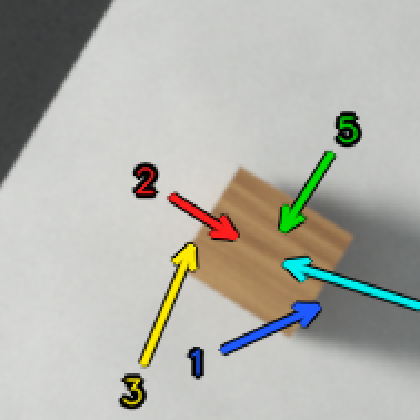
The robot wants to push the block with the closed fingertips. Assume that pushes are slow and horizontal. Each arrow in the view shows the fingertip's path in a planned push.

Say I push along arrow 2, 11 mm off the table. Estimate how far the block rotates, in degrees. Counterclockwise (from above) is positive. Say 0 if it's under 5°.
0

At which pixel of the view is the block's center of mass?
(265, 254)

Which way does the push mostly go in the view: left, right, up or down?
right
